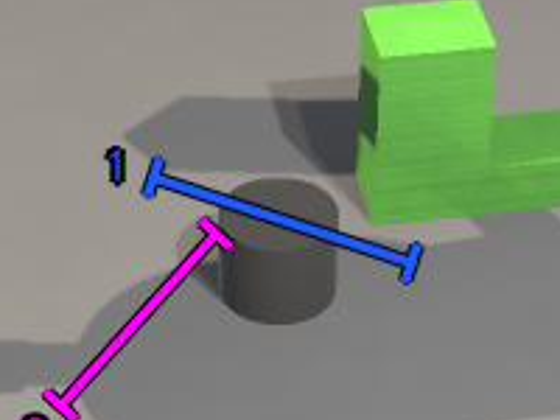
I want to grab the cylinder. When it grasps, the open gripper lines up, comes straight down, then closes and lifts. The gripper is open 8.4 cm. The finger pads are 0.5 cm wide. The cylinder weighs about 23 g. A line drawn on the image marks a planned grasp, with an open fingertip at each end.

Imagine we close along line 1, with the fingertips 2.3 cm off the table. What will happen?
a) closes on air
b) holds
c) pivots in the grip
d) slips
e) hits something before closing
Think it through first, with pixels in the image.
Open fingertips: (153, 177) and (411, 262)
Way in: clear.
The fingers overlap it by 0.5 cm from their tips.
Width at the pads: 3.4 cm
Once gripped, the pads press on it head-on.
Weight: about 23 g
Center of mass: (278, 250), 0.3 cm horizontally from the middle of where it's gripped
The pads can hold that.
Answer: b
